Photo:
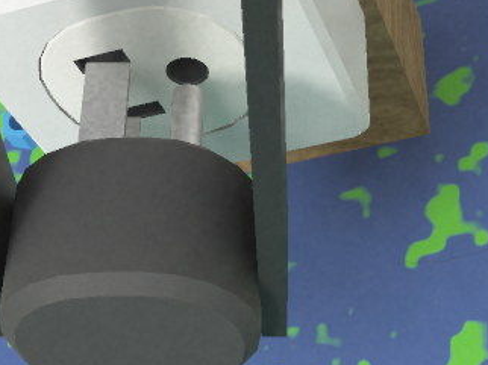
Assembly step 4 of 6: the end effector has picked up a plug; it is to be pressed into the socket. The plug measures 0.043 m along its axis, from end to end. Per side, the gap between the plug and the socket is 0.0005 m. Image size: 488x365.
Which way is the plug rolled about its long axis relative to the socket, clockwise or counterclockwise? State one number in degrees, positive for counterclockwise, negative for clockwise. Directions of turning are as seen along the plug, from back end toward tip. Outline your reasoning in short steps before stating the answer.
Across its tip, its midline runs from (94, 92) to (203, 91)
Matched to the socket, that would run from (99, 103) to (199, 80)
So it's rolled about 19° clockwise
Final answer: -19
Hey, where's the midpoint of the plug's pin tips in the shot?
(149, 92)
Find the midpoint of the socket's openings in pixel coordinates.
(151, 80)
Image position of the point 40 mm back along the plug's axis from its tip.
(132, 326)
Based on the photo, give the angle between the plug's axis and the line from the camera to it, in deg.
51°
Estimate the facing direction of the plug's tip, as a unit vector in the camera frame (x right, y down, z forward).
[-0.01, -0.85, 0.52]
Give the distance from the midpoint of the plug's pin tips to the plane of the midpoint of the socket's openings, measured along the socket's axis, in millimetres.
3.0 mm
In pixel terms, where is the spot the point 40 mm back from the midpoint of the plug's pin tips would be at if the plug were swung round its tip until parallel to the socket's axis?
(132, 326)
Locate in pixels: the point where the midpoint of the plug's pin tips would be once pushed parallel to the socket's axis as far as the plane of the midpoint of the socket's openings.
(150, 76)
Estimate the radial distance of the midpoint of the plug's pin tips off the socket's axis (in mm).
0.9 mm
